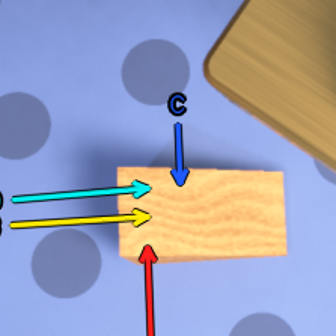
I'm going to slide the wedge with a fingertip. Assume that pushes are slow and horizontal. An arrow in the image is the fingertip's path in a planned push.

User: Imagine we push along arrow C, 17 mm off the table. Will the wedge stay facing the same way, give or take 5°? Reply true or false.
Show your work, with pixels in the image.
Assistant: The push goes from [178, 125] to [180, 183].
In the image, it goes mostly down.
The center of mass is at [185, 216].
The push's line passes through the center of mass.
Pushing down, through the center of mass, slides it with almost no turn.
Answer: true
